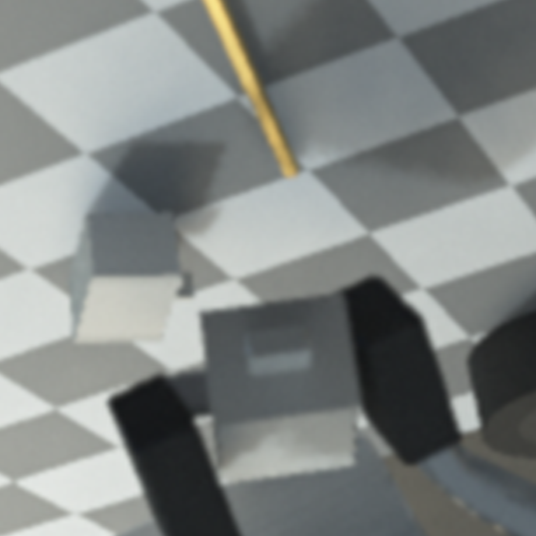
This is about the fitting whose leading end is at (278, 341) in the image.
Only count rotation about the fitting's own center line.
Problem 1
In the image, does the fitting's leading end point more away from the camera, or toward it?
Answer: toward
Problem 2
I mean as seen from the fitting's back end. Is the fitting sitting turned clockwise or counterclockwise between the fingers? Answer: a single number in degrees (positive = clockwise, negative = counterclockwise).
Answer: -18
